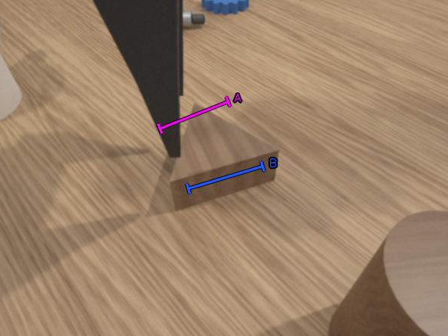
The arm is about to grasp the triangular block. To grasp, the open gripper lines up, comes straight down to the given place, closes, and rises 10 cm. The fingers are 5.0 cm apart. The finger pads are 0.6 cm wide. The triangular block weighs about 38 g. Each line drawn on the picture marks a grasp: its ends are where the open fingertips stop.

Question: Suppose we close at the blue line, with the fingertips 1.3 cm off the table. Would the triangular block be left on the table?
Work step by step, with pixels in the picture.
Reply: Open fingertips: [188, 188] and [262, 166]
Way in: a finger hits the triangular block at [183, 168].
Answer: Yes.
